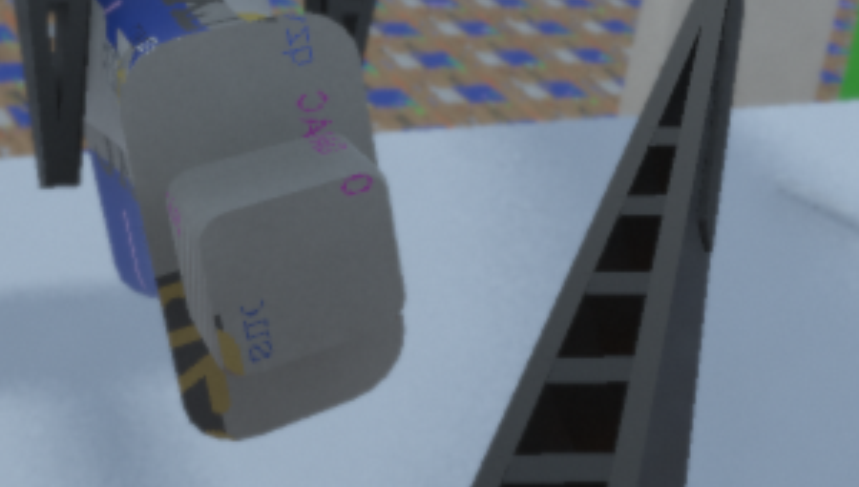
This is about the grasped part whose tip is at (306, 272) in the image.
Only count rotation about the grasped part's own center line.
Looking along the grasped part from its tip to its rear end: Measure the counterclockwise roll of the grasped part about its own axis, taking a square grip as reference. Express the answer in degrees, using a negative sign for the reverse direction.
16
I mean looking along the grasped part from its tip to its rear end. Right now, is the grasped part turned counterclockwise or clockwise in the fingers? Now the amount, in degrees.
Counterclockwise, 16 deg
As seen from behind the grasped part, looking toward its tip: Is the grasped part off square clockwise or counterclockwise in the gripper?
Clockwise
